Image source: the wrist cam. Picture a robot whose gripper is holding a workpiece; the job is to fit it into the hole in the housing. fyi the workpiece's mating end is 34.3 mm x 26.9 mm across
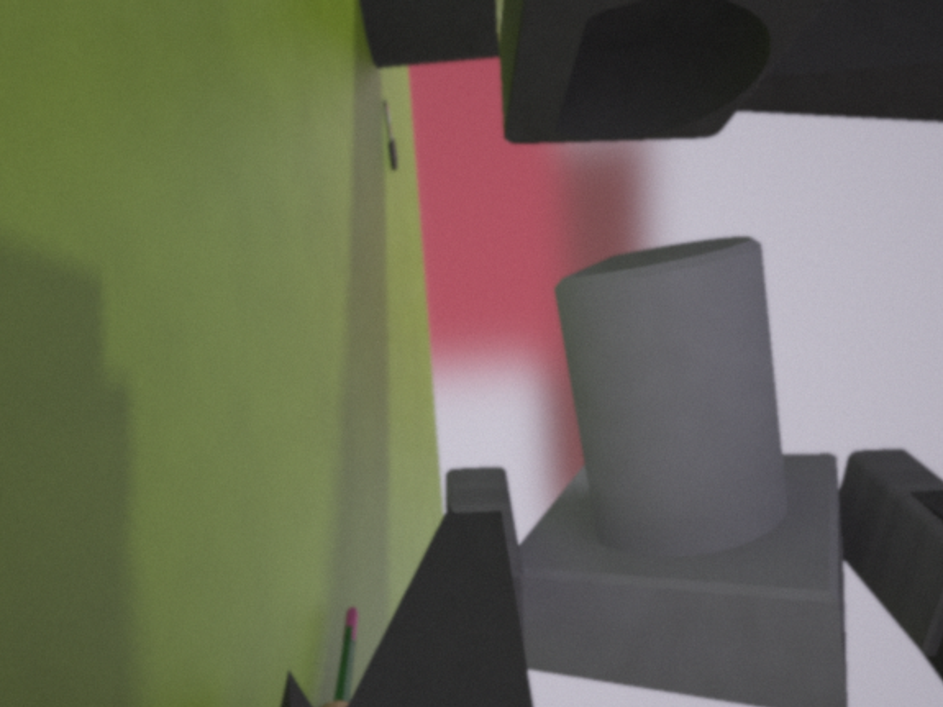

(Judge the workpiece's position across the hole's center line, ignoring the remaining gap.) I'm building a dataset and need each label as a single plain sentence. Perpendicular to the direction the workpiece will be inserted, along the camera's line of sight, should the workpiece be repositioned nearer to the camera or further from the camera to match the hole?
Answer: It should be repositioned nearer to the camera.
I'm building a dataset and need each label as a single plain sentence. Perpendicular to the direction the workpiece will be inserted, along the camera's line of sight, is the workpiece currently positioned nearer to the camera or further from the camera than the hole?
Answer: It is positioned further from the camera.
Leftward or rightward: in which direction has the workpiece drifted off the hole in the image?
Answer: Leftward
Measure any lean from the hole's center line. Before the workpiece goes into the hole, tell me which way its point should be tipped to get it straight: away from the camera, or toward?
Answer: Away
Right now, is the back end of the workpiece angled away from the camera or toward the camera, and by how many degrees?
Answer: Away from the camera, 21 degrees
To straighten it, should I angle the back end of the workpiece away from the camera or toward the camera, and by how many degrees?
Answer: Toward the camera, 21 degrees
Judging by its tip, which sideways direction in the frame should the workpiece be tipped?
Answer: Right
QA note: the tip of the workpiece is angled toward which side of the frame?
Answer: Left
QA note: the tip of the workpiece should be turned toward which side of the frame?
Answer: Right
